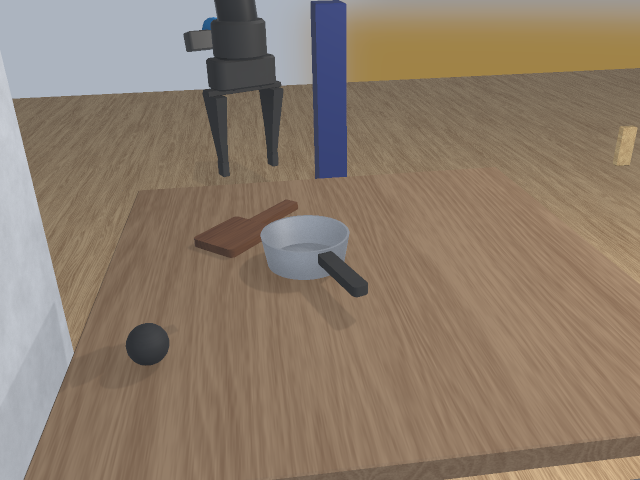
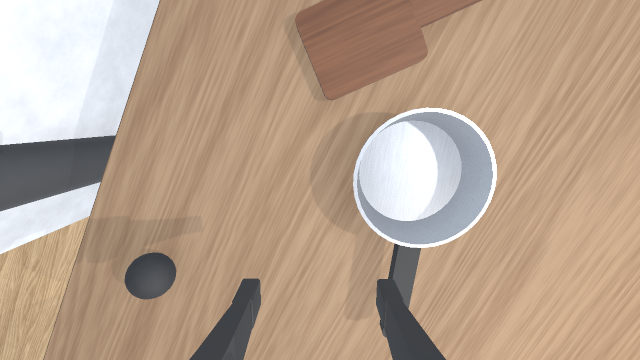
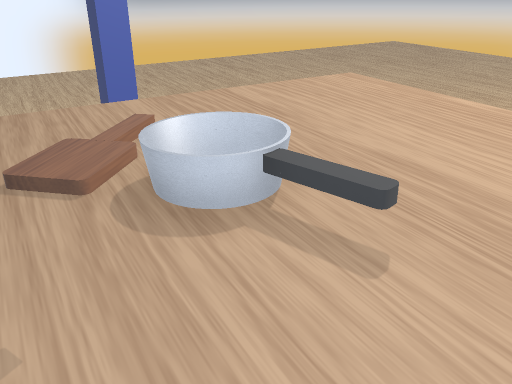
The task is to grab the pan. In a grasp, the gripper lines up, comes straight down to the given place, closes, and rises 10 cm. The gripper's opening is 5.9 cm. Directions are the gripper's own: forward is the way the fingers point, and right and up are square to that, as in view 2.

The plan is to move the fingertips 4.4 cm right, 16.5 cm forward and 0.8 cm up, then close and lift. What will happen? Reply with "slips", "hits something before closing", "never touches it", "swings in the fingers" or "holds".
swings in the fingers

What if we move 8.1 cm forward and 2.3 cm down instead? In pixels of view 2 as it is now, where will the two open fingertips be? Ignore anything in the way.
(281, 259) and (355, 259)

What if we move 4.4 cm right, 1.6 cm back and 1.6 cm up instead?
(350, 281) and (482, 282)
